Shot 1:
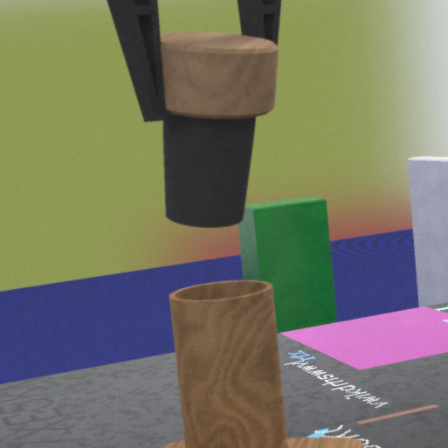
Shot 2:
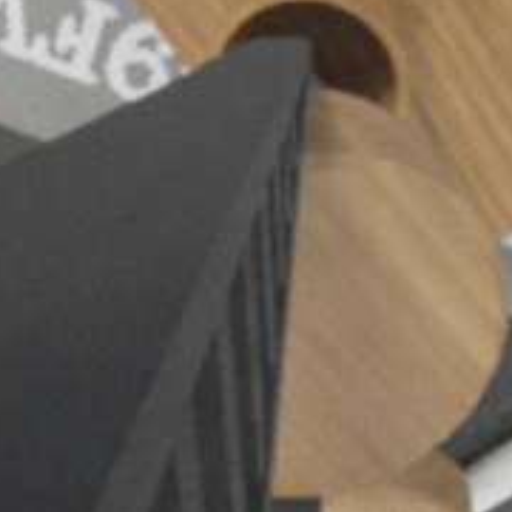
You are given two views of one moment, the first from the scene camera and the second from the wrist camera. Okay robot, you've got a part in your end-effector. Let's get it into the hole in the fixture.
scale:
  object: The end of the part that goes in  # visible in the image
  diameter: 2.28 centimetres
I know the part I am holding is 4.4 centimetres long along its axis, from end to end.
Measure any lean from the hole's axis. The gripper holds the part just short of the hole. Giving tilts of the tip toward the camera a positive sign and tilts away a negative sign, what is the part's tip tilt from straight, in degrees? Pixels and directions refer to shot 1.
-11°
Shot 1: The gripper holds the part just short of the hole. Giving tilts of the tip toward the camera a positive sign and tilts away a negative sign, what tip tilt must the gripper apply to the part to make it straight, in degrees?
+11°
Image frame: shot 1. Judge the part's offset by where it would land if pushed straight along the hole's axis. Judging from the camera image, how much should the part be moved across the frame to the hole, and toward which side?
2.2 mm toward the right
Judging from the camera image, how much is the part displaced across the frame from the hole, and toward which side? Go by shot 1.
2.2 mm toward the left
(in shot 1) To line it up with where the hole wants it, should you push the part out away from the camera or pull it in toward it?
Pull in
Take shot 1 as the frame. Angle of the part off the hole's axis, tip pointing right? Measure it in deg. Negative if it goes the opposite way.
-8
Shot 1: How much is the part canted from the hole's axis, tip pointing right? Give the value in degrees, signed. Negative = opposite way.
-8
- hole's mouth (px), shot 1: (220, 290)
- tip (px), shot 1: (204, 215)
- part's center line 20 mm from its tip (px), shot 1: (208, 139)
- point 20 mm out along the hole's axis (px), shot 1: (212, 211)
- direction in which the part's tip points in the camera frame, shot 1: [-0.06, 0.95, 0.29]
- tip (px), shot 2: (250, 135)
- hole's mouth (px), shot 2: (306, 90)
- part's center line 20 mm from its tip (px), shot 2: (275, 212)
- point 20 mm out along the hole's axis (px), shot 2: (292, 149)
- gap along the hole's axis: 18.8 mm
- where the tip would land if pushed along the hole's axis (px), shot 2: (268, 81)
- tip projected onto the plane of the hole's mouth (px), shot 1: (212, 288)
